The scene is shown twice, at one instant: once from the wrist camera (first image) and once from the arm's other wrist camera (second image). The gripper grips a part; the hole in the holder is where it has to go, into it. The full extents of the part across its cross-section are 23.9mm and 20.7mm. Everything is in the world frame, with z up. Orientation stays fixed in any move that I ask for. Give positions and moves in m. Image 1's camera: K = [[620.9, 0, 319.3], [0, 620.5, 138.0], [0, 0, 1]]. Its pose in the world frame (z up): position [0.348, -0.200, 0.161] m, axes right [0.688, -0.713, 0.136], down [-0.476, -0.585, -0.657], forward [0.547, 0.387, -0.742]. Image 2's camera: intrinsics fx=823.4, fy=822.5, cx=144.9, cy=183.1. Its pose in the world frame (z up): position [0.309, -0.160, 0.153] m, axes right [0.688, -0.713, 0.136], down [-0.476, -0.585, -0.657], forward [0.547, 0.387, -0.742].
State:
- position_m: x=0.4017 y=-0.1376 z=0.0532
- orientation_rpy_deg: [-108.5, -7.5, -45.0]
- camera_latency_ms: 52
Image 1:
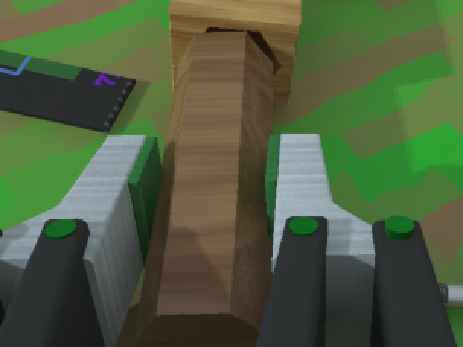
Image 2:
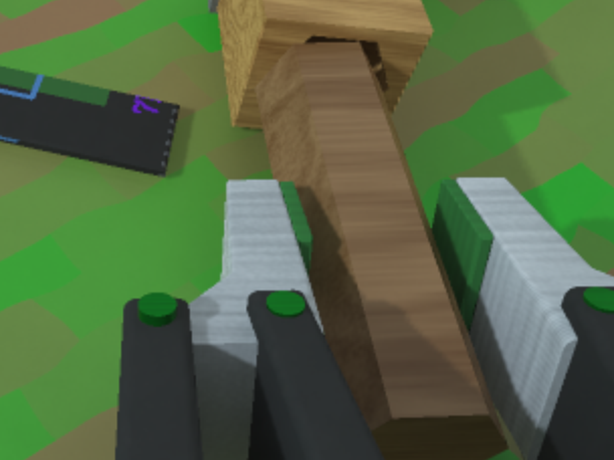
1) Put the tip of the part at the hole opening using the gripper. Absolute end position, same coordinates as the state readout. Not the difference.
x=0.4034 y=-0.1386 z=0.0538
